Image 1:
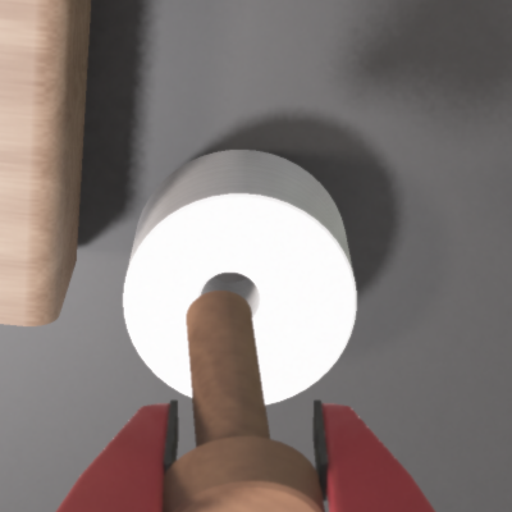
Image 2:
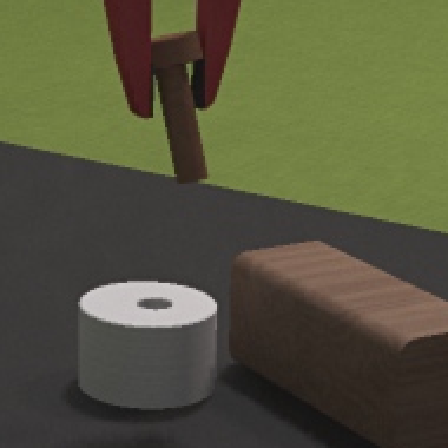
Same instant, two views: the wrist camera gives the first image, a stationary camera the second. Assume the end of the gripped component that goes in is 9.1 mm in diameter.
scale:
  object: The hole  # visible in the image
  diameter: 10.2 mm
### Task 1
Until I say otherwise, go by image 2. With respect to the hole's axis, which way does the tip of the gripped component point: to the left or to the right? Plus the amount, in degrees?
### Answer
12.4 degrees right

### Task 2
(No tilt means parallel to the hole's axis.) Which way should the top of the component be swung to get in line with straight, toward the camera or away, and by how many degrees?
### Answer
Toward the camera, 8.1°

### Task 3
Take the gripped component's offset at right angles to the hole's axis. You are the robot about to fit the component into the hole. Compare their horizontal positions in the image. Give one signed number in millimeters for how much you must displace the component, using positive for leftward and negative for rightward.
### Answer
+10.1 mm

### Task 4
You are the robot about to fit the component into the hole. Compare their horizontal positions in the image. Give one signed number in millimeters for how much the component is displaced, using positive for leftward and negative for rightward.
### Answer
-10.1 mm

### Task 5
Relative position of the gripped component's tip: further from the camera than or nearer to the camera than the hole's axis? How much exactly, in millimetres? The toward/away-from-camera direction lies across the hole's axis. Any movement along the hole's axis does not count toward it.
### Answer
11.6 mm nearer
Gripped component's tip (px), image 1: x=218, y=317
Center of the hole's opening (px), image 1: x=230, y=300
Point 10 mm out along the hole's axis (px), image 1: x=229, y=325
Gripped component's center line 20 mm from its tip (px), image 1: x=230, y=417
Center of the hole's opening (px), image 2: x=154, y=303
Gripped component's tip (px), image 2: x=192, y=180
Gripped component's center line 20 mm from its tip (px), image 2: x=178, y=110
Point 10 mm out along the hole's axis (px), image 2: x=155, y=270
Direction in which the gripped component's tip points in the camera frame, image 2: [0.20, 0.98, 0.05]
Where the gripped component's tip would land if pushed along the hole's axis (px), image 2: x=189, y=317
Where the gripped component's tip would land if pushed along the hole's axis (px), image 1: x=223, y=214
